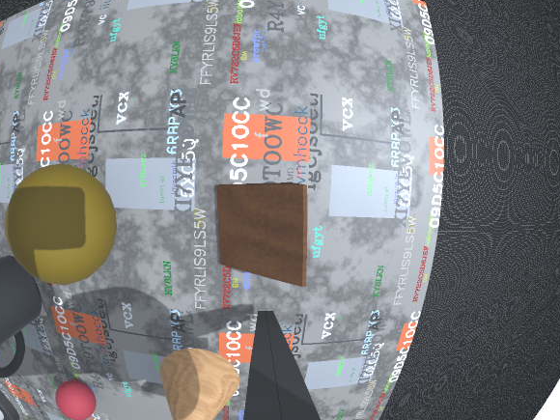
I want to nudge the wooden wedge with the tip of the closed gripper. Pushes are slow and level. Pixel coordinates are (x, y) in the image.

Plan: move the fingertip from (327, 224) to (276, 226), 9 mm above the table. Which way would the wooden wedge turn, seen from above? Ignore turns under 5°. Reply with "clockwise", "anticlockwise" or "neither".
neither
